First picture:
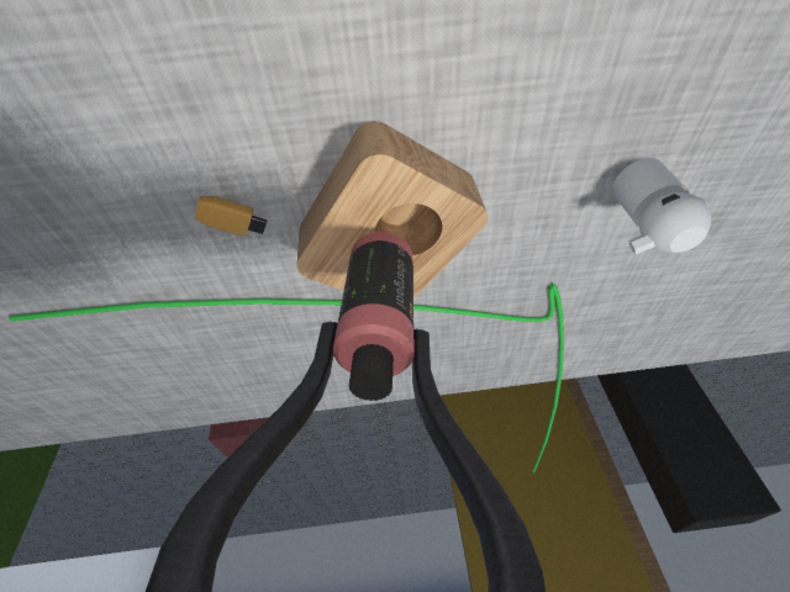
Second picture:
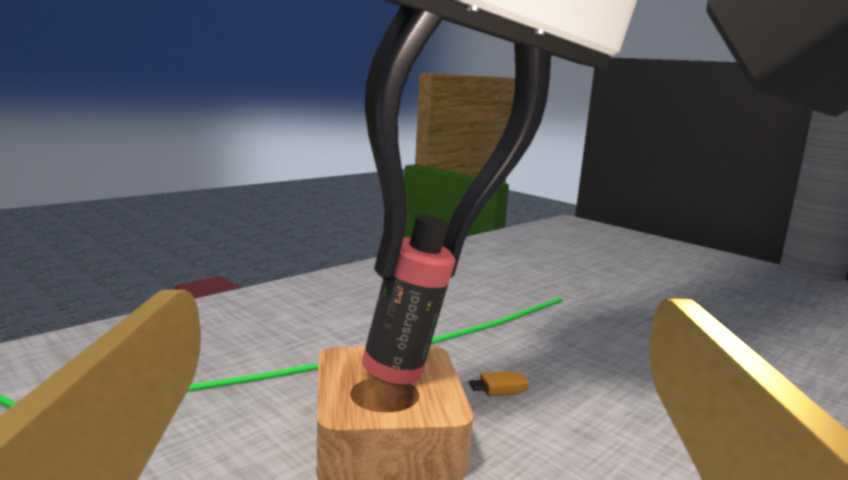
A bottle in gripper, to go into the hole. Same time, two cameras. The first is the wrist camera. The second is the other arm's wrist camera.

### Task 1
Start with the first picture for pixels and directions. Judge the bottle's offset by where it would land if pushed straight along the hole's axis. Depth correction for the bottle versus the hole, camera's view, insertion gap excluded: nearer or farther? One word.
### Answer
nearer
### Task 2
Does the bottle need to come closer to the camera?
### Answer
Yes.
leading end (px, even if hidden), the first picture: [382, 255]
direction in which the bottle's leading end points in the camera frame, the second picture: [-0.25, 0.93, 0.28]
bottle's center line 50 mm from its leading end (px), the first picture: [374, 340]
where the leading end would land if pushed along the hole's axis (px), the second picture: [390, 375]
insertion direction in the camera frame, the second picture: [-0.06, 0.96, 0.27]
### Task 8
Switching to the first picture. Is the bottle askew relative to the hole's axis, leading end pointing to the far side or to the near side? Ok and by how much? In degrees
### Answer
far side, 9°
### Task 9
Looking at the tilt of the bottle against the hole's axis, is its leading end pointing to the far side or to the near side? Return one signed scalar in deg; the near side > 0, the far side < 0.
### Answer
-9
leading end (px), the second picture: [390, 370]
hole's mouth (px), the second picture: [384, 393]
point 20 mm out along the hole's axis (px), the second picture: [387, 349]
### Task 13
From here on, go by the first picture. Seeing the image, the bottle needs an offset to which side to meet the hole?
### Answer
The right
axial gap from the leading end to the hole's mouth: 2.4 mm
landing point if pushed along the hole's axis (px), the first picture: [381, 252]
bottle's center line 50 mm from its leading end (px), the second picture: [419, 265]
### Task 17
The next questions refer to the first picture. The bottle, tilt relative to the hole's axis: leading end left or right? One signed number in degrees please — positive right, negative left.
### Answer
7
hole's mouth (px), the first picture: [408, 231]
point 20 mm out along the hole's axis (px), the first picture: [415, 264]
